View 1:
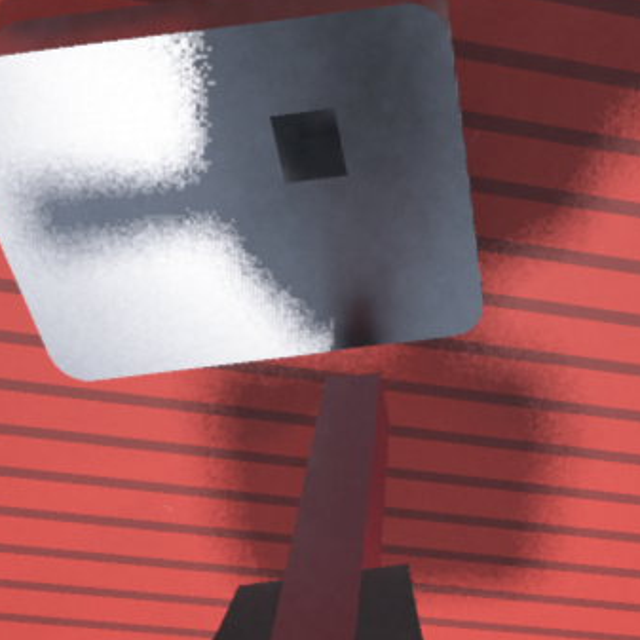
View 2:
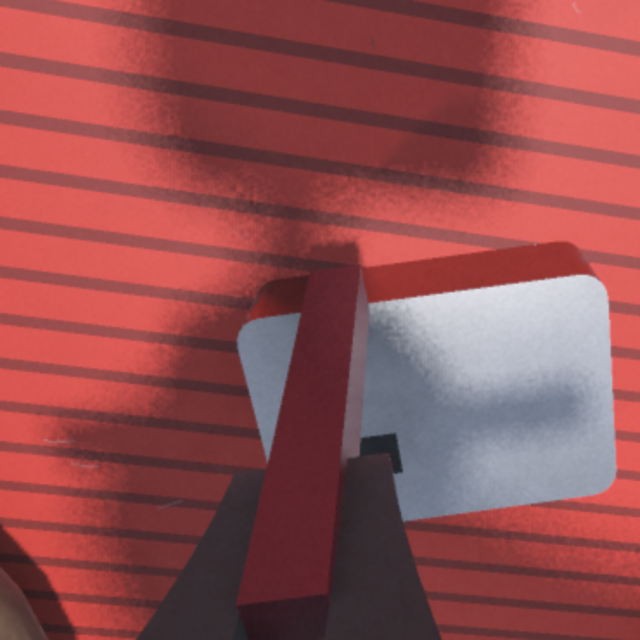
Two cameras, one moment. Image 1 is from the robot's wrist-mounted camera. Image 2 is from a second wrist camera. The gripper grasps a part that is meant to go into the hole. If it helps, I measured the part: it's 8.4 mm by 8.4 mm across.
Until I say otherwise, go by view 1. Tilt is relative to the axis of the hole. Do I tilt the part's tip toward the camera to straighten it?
Yes.

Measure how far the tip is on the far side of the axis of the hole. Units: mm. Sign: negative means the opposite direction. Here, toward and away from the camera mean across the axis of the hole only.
33

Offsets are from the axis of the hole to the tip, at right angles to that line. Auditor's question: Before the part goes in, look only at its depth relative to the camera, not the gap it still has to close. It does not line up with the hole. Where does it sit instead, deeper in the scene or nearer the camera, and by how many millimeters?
Deeper in the scene, 33 mm
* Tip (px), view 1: (357, 401)
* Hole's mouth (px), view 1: (309, 146)
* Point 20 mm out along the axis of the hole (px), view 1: (295, 197)
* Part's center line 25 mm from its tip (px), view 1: (347, 477)
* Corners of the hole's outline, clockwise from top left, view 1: (269, 116), (334, 108), (347, 175), (285, 183)
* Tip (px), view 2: (340, 291)
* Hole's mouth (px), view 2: (377, 456)
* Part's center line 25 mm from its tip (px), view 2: (330, 359)
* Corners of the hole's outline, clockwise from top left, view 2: (350, 438), (396, 432), (403, 472), (358, 478)
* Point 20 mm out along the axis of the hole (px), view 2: (374, 508)
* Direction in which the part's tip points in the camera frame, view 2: [-0.07, -0.57, 0.82]
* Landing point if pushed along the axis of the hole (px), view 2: (342, 278)
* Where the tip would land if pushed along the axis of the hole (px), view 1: (360, 377)

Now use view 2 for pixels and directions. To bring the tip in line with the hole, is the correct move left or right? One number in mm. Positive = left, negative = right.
-10

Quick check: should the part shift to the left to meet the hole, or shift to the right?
It should shift to the right.
